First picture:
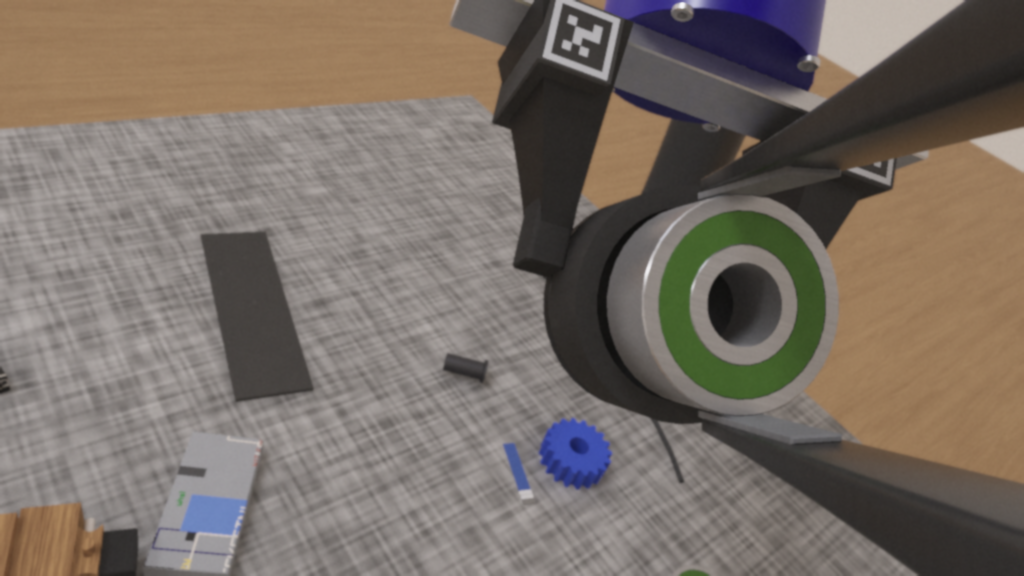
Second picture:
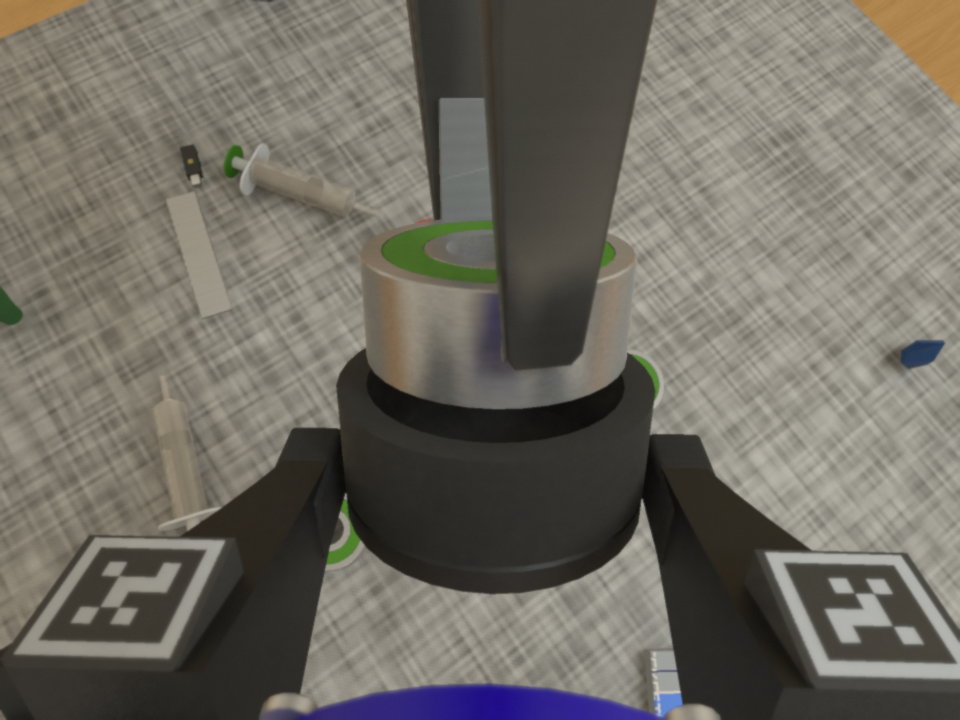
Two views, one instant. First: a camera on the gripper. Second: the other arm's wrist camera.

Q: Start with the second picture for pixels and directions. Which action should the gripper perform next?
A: It's lined up and straight, so guide it straight in.
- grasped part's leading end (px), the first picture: [699, 304]
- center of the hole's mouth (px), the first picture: [688, 304]
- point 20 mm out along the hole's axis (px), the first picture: [739, 304]
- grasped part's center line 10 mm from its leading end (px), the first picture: [725, 304]
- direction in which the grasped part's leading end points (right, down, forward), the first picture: [-0.25, 0.01, 0.97]
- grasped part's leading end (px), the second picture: [496, 347]
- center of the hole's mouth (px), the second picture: [495, 375]
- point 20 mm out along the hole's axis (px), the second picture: [496, 260]
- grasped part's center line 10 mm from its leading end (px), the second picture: [497, 289]
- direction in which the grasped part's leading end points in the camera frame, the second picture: [-0.01, 0.91, 0.42]
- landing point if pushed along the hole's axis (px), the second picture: [495, 375]
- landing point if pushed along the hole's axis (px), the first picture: [687, 304]
